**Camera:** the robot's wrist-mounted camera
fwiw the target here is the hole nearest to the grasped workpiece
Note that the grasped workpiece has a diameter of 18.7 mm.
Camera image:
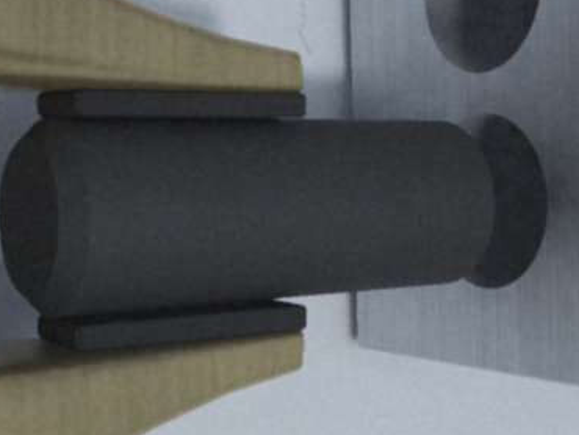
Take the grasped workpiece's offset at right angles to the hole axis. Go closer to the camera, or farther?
Closer.
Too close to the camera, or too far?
Too far.
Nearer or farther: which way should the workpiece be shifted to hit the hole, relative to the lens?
Nearer
